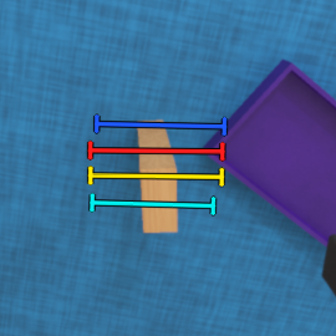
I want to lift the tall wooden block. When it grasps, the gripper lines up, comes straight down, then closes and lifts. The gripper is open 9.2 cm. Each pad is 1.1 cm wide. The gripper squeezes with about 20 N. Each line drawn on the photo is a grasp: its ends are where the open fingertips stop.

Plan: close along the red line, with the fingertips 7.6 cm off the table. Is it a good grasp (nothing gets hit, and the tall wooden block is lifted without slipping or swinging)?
Yes.
